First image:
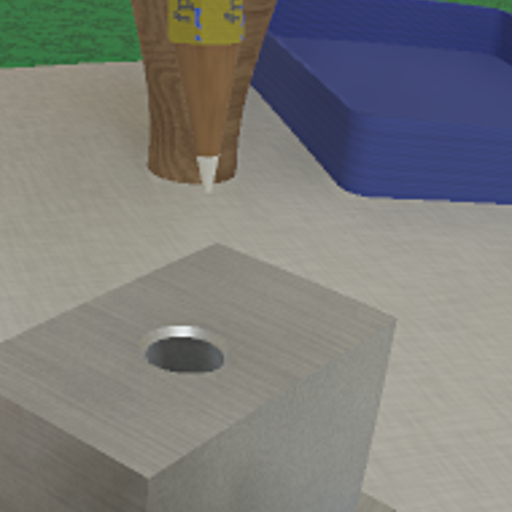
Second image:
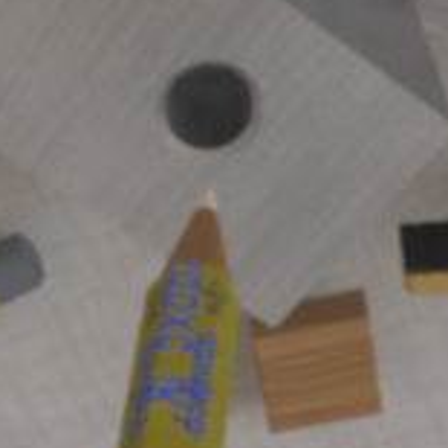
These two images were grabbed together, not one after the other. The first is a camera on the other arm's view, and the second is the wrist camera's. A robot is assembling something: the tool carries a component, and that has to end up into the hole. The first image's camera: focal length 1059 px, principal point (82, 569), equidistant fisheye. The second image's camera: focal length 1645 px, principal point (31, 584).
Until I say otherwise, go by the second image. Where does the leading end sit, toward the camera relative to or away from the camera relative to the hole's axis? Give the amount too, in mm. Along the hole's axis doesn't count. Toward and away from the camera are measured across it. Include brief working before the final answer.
The second image: leading end at (209, 193), hole at (209, 112)
The first image: leading end at (207, 191), hole at (185, 349)
Let g be the gap along the axis, d the offset away from the second image's camera, and s the offset to the right in the second image
s ≈ -0.9 mm
In the second image it looks 8.7 mm out along the axis: 0.42 g + 0.91 d = 8.7
In the first image it looks 20.9 mm out along the axis: 0.87 g - 0.05 d - 0.5 s = 20.9
Solving: g = 23.4 mm, d = -1.3 mm
Answer: 1.3 mm toward
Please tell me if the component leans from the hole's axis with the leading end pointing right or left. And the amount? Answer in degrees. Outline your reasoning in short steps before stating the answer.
Leading end at (209, 193)
30 mm back along its center line: (184, 356)
If it were straight, that would be at (221, 338)
The difference has a component of 38.2 px left
At about 10.11 px/mm, that's 38.2 / 10.11 = 3.8 mm
Its tail end leans asin(3.8 / 30) = 7° that way, so its leading end points right
Answer: 7 degrees right
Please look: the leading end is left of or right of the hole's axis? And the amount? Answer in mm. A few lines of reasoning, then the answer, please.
Leading end at (209, 193), hole at (209, 112)
Gap along the axis ≈ 23.5 mm
Pushed straight in, it lands at (201, 102)
Its miss has a component of 7.1 px left
Scale that way ≈ 8.15 px/mm
Offset = 7.1 / 8.15 = 0.9 mm
Answer: 0.9 mm left
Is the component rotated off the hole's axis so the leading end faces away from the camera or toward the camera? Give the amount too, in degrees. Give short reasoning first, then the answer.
If it were straight, the component would be seen about 28° from end-on
It's seen about 32° from end-on
Its tail end leans 32 - 28 = 4° away from the camera, so its leading end points toward the camera
Answer: 4 degrees toward
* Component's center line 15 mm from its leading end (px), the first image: (207, 78)
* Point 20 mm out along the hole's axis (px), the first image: (195, 218)
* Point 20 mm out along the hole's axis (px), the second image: (216, 189)
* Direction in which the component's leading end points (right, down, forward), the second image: [0.16, -0.70, 0.69]
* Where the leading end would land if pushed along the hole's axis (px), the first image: (195, 346)
